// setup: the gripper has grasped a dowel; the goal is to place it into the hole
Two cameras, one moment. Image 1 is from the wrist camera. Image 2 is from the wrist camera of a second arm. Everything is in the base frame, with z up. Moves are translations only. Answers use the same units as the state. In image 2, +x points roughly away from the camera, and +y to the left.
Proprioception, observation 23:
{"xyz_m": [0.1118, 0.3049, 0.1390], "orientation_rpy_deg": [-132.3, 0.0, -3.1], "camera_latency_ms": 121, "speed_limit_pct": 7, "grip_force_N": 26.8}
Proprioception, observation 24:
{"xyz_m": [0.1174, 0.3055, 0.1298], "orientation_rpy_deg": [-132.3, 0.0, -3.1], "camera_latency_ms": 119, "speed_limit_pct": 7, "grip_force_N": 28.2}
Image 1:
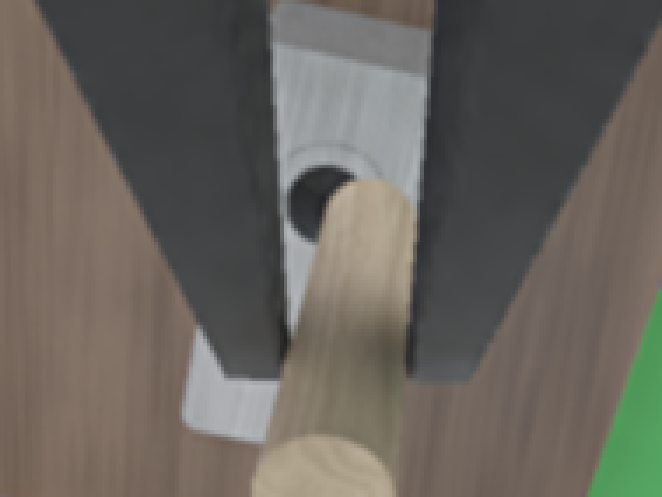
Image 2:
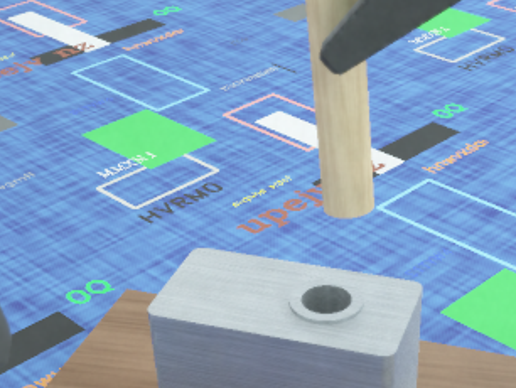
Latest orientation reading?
[-132.3, 0.0, -3.1]

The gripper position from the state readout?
[0.1174, 0.3055, 0.1298]

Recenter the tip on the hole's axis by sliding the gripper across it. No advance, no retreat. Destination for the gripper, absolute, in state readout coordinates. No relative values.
[0.1234, 0.3106, 0.1298]
